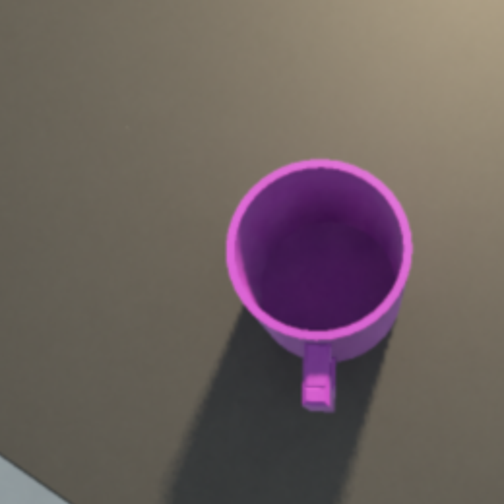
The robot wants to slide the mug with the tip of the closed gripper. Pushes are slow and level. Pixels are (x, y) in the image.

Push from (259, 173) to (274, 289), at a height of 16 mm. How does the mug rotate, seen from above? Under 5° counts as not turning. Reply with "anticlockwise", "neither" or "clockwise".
anticlockwise

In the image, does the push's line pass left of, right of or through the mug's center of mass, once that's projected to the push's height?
Left of it

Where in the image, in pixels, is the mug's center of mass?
(324, 285)
